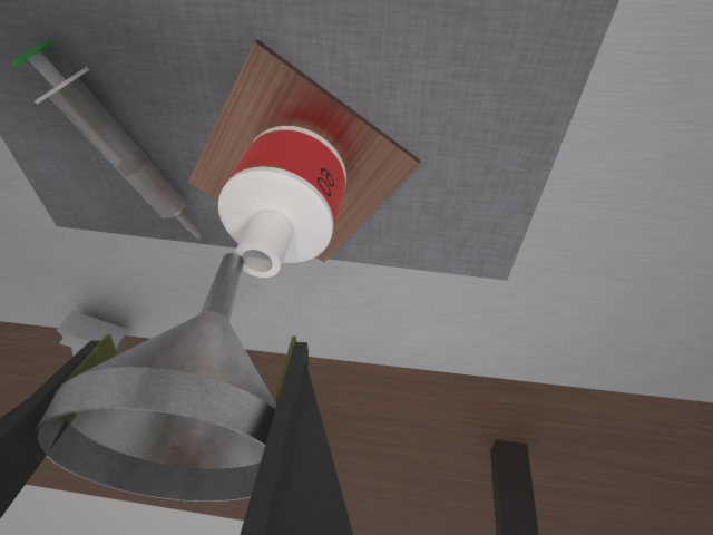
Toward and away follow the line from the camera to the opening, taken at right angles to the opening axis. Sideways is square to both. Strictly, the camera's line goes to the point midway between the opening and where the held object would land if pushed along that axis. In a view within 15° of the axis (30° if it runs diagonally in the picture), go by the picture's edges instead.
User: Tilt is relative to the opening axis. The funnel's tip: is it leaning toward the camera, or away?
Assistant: away

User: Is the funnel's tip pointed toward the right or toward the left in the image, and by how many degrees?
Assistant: Toward the left, 6.2°

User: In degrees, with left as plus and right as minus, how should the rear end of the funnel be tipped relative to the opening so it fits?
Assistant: +6.2°

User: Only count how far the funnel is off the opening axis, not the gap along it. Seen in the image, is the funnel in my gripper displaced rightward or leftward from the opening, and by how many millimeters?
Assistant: Leftward, 8 mm

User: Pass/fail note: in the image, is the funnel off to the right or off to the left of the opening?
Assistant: Off to the left
